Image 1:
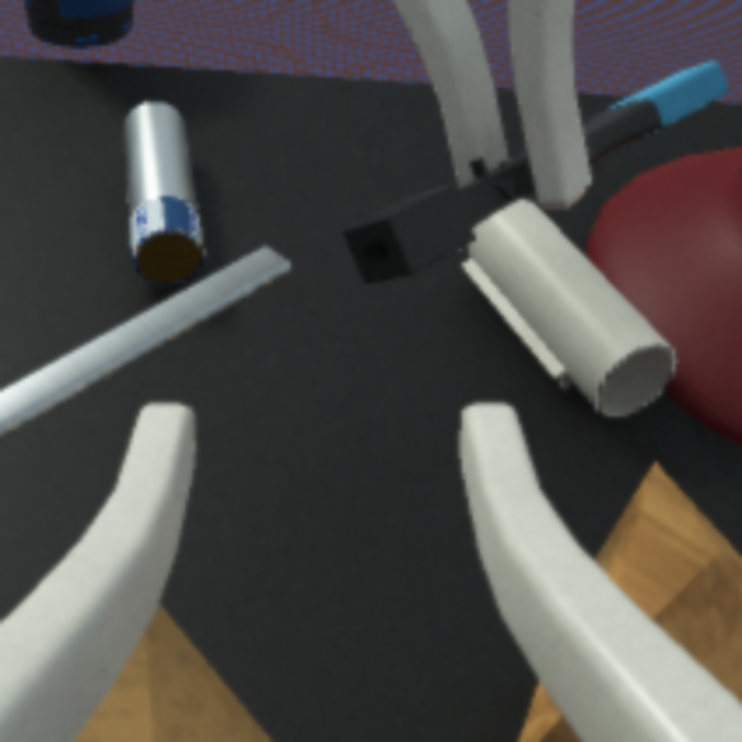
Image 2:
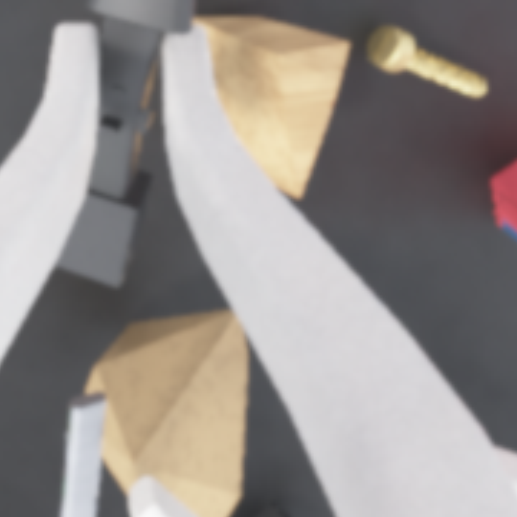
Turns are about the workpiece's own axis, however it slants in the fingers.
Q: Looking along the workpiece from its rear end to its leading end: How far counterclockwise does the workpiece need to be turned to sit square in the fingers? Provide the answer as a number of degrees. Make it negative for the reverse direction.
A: 15
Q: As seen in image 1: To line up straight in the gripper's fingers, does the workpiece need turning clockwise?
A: Yes
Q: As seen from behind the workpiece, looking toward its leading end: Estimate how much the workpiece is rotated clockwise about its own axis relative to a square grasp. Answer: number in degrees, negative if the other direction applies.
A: 15
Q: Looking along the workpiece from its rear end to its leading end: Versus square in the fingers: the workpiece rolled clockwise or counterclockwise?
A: Clockwise
